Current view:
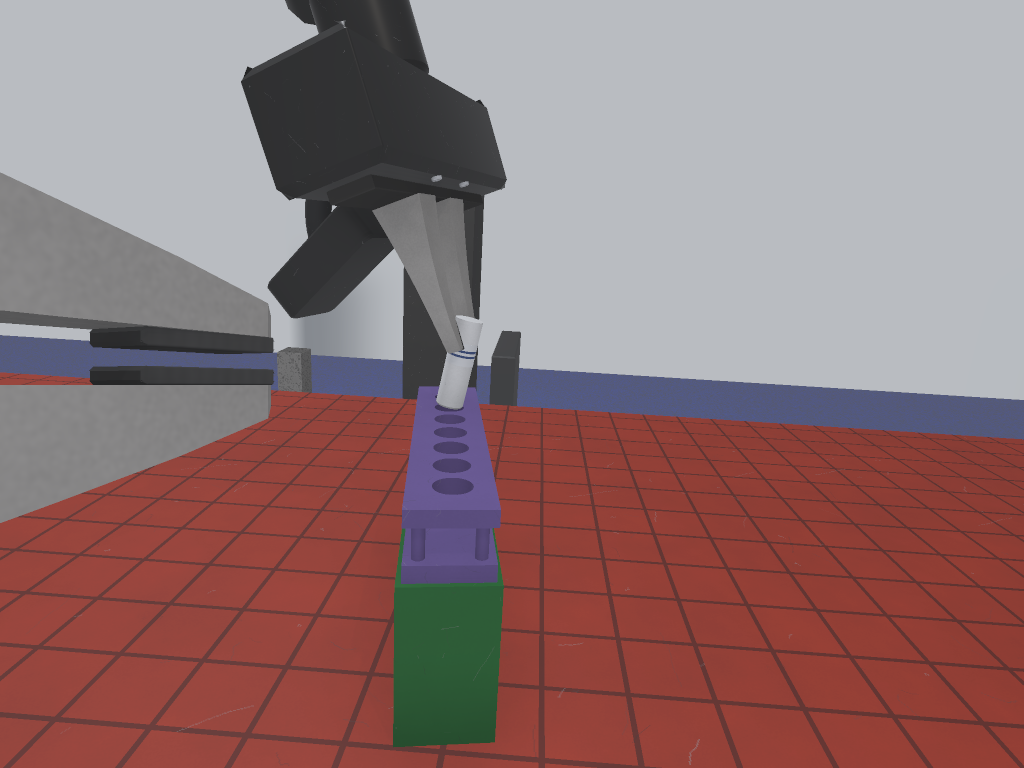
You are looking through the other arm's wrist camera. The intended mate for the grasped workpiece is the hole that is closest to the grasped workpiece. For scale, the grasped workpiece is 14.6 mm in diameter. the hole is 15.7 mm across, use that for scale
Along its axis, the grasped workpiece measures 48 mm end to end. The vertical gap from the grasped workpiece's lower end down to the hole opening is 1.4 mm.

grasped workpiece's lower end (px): x=449, y=404
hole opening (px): x=449, y=407
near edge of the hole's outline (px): x=449, y=411
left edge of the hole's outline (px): x=434, y=407
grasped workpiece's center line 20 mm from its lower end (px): x=457, y=369
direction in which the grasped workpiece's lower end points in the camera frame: [-0.25, 0.94, 0.24]
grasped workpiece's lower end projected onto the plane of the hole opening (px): x=449, y=407
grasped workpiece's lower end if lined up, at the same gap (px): x=449, y=404

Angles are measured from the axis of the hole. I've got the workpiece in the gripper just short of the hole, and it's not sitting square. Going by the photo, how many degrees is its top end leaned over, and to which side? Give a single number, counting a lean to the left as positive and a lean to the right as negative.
-11°

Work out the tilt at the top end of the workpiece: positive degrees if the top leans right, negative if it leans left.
+11°
